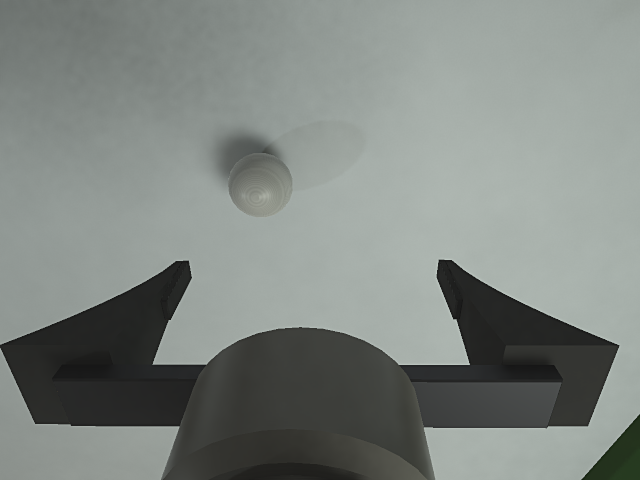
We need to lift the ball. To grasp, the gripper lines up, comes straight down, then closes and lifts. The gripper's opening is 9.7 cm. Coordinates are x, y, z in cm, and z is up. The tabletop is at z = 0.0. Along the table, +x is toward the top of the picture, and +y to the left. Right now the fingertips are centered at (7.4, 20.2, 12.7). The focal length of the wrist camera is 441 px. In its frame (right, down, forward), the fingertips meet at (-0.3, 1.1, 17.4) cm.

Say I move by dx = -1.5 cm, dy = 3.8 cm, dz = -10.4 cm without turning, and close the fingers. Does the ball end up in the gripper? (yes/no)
yes

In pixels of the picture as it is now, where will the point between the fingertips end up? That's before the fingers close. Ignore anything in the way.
(257, 200)

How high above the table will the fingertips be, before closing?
2.4 cm

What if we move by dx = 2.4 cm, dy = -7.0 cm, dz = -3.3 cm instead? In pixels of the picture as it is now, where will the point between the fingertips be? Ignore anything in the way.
(476, 181)

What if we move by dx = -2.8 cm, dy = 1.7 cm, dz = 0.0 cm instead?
(272, 324)

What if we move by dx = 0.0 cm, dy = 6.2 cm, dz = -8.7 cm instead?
(209, 187)

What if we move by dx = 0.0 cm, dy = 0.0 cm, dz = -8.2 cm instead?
(317, 191)

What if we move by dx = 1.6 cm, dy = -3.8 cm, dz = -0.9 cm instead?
(409, 223)

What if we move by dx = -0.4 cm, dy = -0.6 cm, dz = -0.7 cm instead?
(328, 268)

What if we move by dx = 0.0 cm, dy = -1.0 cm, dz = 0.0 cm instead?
(339, 268)

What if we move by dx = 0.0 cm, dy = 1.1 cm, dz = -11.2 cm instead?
(301, 172)
